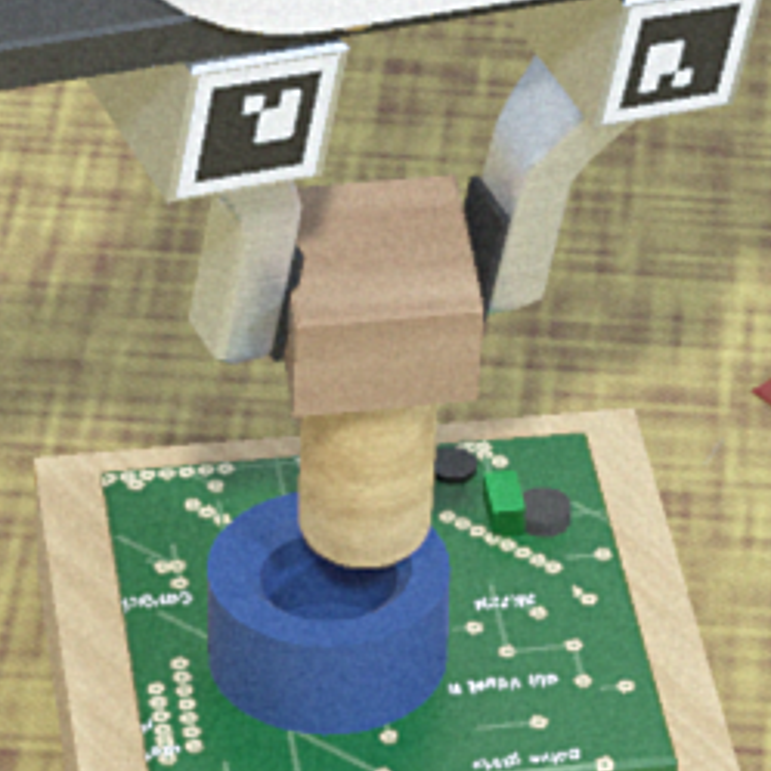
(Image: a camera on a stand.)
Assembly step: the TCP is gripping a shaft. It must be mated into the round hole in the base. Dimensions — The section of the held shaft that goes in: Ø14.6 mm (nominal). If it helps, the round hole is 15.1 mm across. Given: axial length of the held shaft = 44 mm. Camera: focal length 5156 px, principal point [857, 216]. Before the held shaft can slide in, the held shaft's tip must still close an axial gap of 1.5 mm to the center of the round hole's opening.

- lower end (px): [364, 515]
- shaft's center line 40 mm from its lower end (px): [375, 274]
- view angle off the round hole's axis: 50°
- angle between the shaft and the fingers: 12°
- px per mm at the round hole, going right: 9.2
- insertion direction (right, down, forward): [-0.07, 0.80, 0.59]
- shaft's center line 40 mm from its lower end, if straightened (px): [369, 225]

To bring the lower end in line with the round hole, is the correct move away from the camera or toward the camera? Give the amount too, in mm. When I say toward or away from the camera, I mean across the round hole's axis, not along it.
toward, 6.9 mm

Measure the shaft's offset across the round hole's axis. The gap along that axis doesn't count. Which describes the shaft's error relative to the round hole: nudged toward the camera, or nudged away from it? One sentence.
It's nudged away from the camera.

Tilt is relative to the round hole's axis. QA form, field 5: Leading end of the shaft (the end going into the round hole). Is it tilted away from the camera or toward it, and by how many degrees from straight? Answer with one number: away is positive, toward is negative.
11°

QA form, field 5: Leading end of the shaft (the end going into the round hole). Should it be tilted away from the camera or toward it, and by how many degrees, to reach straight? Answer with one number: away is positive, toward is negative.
-11°
